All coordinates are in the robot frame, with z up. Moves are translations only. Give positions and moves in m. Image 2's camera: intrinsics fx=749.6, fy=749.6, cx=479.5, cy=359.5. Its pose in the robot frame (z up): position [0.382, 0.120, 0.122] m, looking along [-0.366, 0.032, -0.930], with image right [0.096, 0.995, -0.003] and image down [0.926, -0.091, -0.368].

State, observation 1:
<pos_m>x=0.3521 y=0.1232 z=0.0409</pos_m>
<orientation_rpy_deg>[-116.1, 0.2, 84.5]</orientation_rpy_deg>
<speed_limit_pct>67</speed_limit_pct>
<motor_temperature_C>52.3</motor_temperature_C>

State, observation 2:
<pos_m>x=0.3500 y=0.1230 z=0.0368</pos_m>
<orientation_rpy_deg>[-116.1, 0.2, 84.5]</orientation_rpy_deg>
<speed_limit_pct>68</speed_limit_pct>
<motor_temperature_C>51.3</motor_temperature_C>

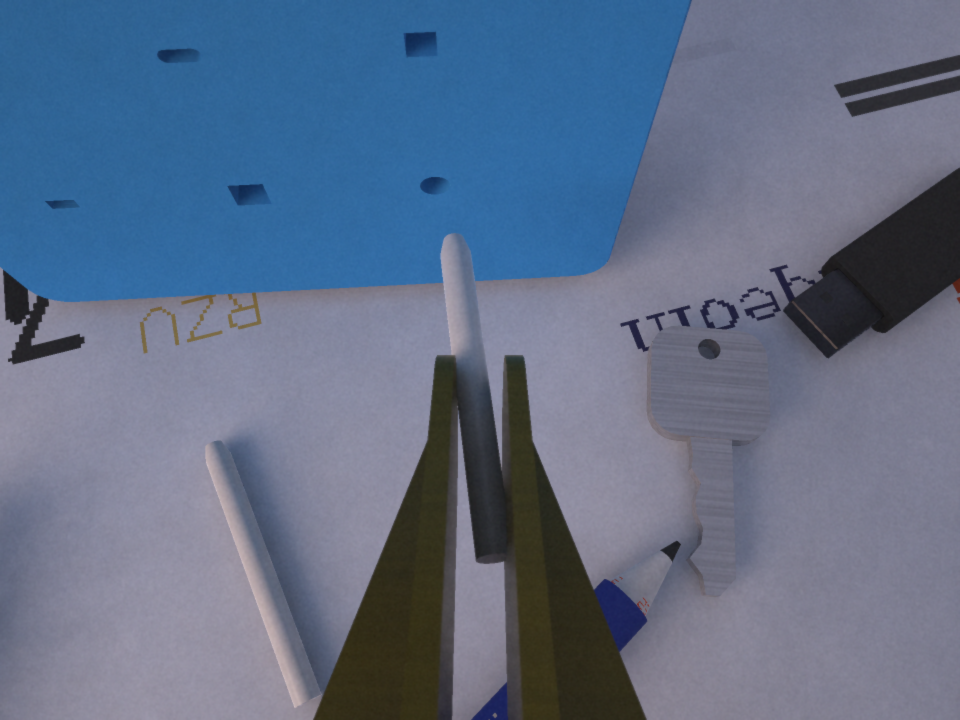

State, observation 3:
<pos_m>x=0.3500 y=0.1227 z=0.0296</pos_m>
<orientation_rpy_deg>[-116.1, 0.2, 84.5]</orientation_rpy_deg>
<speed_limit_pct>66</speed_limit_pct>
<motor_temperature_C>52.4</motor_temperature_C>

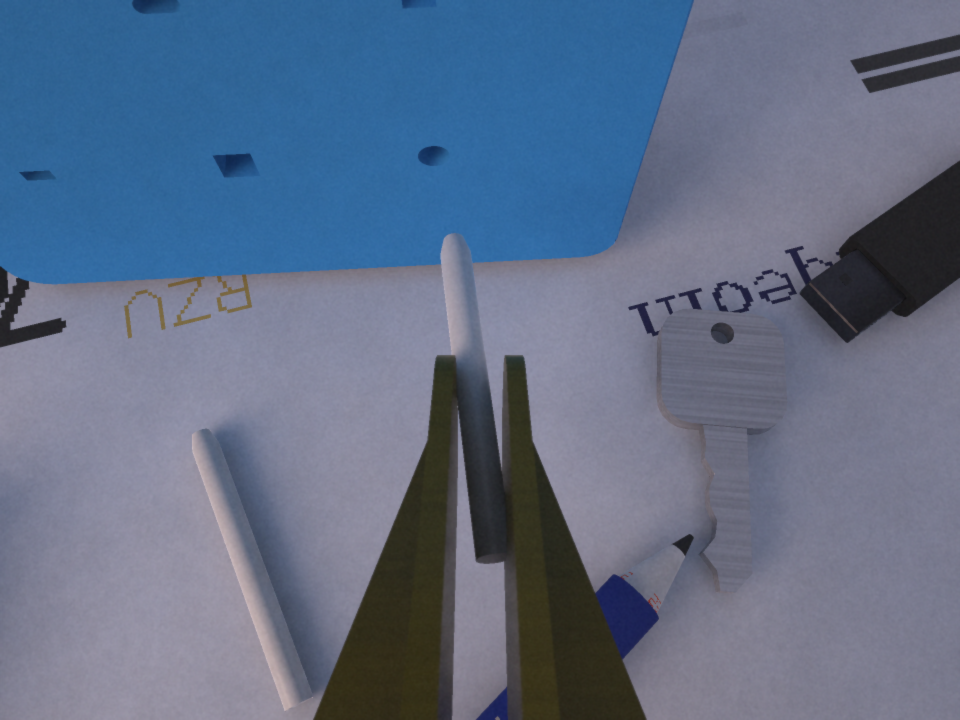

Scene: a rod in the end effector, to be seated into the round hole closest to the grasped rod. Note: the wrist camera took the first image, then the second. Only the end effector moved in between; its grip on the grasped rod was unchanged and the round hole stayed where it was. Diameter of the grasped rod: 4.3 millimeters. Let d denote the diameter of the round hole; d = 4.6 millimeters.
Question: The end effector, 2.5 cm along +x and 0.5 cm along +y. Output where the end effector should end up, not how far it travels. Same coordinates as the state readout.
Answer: x=0.3750 y=0.1277 z=0.0296
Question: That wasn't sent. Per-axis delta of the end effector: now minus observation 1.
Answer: x=-0.0021 y=-0.0005 z=-0.0113
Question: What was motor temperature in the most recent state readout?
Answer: 52.4 C
